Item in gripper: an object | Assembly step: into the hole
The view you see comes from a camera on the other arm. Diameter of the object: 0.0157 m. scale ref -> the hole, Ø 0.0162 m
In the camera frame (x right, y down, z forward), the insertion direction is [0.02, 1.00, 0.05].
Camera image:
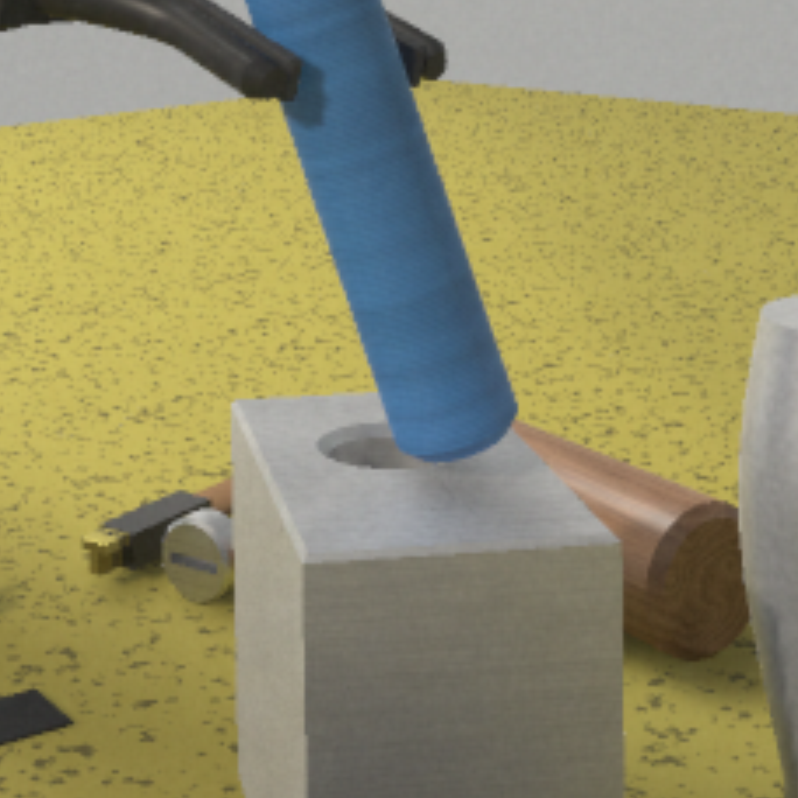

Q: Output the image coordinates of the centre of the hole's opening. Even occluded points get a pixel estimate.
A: [391, 444]
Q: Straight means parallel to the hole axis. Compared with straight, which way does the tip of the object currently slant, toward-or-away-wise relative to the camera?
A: Away from the camera
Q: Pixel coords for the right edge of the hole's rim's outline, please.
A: [454, 445]
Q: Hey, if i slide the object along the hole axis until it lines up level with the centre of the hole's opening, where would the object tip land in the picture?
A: [462, 467]
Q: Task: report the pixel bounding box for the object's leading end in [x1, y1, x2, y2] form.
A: [417, 420, 507, 462]
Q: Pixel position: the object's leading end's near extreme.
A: [464, 458]
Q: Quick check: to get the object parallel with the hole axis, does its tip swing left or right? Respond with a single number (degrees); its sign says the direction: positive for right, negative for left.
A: -17
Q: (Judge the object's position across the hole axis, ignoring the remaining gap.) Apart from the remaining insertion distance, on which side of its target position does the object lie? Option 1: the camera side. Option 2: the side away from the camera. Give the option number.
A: 1
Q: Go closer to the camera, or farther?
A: Farther.
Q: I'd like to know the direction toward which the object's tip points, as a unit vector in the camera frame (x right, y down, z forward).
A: [0.32, 0.94, 0.05]
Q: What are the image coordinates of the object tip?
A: [462, 441]
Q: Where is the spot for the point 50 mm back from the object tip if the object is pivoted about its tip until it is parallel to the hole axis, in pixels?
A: [456, 34]
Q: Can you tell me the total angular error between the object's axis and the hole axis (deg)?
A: 18°
